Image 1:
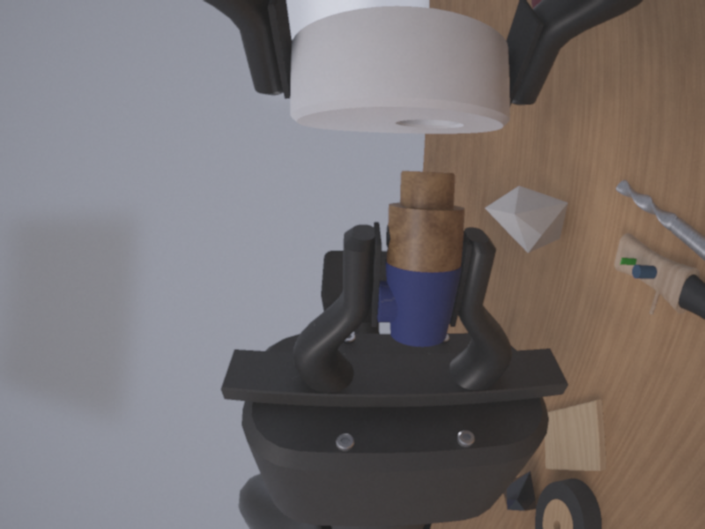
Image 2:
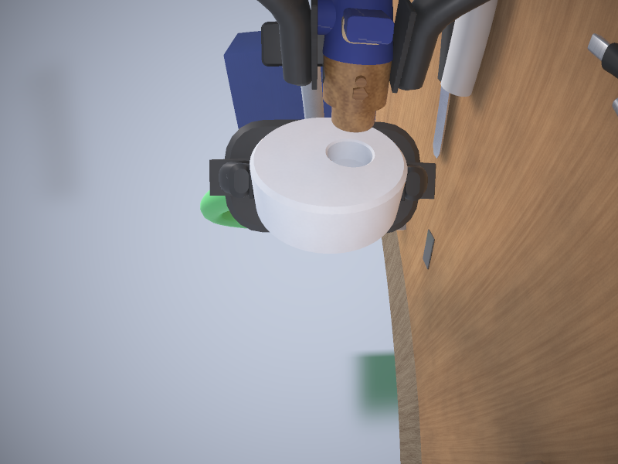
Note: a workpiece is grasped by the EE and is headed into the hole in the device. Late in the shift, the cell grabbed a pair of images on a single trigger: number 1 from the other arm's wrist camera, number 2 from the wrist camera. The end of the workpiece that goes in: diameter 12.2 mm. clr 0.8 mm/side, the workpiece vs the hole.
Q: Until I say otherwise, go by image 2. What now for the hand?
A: It's lined up and straight, so guide it straight in.

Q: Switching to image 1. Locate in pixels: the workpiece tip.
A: [428, 171]

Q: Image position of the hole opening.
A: [429, 124]

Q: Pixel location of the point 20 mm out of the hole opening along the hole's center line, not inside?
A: [427, 213]

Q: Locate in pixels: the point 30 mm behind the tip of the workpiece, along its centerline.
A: [421, 299]

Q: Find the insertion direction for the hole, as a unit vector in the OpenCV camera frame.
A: [0.01, -0.97, -0.26]

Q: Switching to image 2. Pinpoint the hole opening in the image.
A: [350, 152]

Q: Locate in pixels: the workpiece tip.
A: [352, 121]

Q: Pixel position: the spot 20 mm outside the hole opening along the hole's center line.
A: [355, 92]

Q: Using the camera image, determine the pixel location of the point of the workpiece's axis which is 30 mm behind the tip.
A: [360, 18]

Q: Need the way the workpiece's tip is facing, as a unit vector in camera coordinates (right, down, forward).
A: [0.01, 0.65, 0.76]

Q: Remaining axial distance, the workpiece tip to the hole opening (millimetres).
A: 10.7 mm

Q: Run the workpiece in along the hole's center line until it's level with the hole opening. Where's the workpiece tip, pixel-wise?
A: [349, 152]

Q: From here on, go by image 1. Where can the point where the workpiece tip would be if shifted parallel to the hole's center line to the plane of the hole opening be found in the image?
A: [428, 124]
